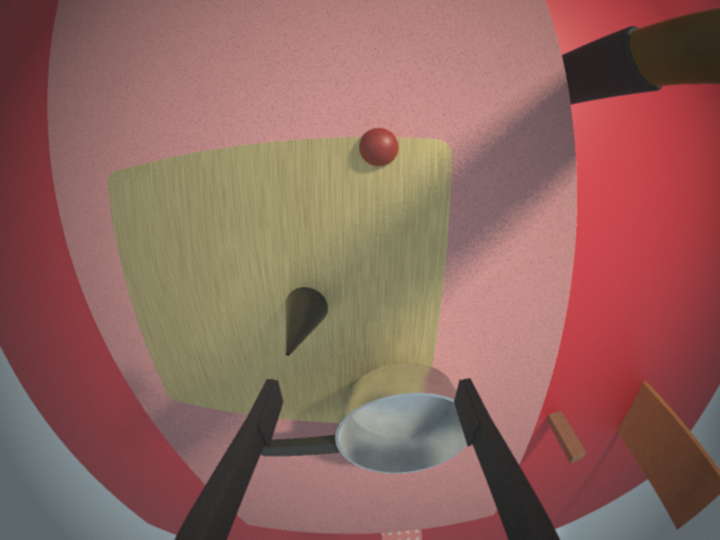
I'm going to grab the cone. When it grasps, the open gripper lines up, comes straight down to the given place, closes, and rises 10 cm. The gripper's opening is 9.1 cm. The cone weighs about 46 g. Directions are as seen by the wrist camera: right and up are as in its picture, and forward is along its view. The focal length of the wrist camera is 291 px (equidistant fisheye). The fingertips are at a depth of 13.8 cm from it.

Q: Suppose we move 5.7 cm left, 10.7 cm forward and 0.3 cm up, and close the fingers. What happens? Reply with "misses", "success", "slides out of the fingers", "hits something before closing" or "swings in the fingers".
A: success

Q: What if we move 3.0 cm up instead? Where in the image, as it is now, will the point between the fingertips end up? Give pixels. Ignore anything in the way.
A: (369, 337)

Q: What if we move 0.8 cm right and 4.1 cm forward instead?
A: (378, 368)
